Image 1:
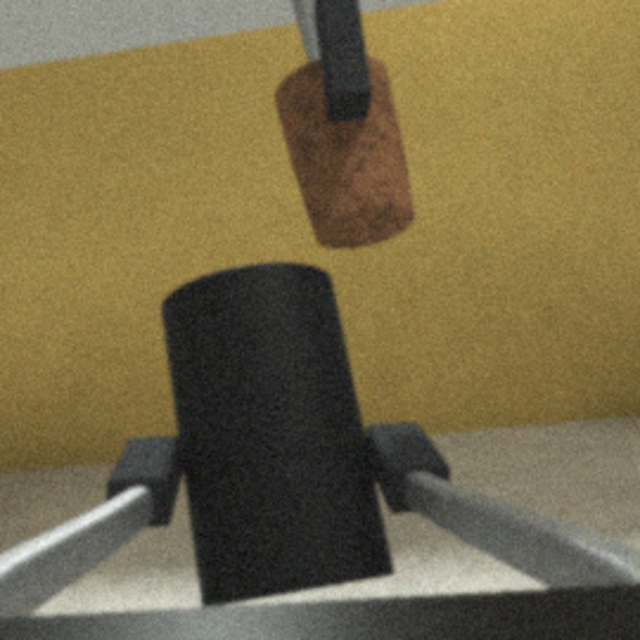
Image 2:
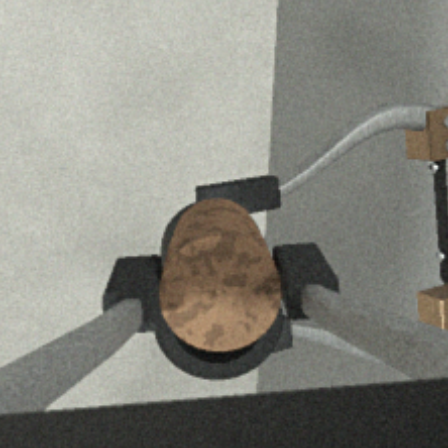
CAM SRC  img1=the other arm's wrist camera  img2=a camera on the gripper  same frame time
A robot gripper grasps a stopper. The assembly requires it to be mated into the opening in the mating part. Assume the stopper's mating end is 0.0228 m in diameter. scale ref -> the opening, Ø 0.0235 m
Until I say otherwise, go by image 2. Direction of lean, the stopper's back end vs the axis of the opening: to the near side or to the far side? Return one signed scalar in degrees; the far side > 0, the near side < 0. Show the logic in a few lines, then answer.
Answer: Leading end at (216, 238)
30 mm back along its center line: (220, 289)
If it were straight, that would be at (221, 287)
The difference has a component of 1.3 px to the far side
At about 4.74 px/mm, that's 1.3 / 4.74 = 0.3 mm
Its back end leans asin(0.3 / 30) = 1° that way, so its leading end points to the near side
Final answer: 1

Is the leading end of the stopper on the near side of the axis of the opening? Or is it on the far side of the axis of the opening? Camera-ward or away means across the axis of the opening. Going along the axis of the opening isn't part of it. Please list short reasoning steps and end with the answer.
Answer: Image 2: leading end at (216, 238), opening at (218, 320)
Image 1: leading end at (365, 228), opening at (246, 295)
Let g be the gap along the axis, d the offset away from image 2's camera, and s the offset to the right in image 2
s ≈ 1.4 mm
In image 2 it looks -19.0 mm out along the axis: 0.42 g + 0.91 d - 0.01 s = -19.0
In image 1 it looks 8.8 mm out along the axis: 0.95 g + 0.01 d + 0.32 s = 8.8
Solving: g = 9.1 mm, d = -25.0 mm
Final answer: near side

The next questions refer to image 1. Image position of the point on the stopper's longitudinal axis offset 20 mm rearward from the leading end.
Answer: (343, 140)

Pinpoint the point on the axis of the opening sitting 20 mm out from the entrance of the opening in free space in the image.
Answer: (230, 202)

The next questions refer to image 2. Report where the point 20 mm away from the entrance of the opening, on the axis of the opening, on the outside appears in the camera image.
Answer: (221, 358)

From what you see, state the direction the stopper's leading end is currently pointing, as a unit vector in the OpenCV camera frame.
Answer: [-0.03, -0.18, 0.98]

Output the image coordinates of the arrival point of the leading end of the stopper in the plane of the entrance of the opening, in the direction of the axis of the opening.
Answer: (215, 226)

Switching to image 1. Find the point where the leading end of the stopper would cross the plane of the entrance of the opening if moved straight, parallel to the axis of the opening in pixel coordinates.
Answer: (375, 271)
